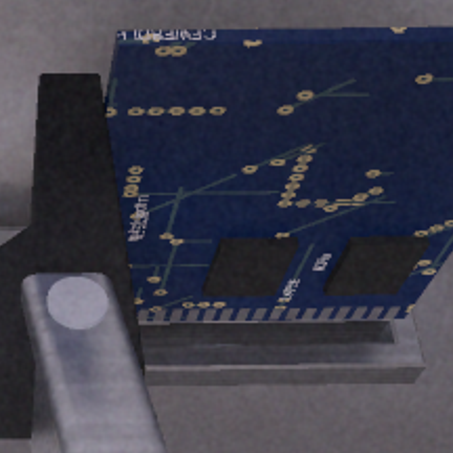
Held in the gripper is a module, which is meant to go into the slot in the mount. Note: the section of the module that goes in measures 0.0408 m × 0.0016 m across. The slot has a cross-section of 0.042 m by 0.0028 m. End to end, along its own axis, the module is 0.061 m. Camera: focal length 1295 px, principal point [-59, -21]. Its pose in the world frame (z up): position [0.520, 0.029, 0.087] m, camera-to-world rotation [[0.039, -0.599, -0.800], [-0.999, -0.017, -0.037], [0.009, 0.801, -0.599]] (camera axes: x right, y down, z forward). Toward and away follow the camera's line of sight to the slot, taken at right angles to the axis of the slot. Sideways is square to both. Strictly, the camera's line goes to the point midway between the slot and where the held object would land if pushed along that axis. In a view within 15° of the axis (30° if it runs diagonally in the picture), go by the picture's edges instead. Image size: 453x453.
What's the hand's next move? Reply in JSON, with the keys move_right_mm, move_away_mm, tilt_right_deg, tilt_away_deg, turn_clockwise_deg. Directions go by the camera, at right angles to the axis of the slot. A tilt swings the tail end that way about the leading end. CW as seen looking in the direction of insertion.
{"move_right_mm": -0.2, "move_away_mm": 0.3, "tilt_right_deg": 0, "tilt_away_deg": 0, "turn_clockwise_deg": 0}
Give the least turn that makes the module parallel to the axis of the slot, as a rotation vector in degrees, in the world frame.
[0, 0, 0]
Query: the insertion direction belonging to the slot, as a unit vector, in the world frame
[-1.00, -0.05, 0.00]
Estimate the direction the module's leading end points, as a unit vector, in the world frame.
[-1.00, -0.05, 0.00]
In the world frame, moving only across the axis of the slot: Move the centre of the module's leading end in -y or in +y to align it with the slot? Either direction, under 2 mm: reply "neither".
neither
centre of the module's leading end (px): [235, 315]
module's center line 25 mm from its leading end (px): [275, 223]
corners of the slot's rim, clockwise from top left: [59, 323], [390, 319], [395, 341], [60, 345]
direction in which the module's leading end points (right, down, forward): [0.01, 0.60, 0.80]
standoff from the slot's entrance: 6 mm
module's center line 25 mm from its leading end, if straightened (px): [275, 223]
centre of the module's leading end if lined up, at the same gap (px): [234, 312]
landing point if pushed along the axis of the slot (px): [226, 334]
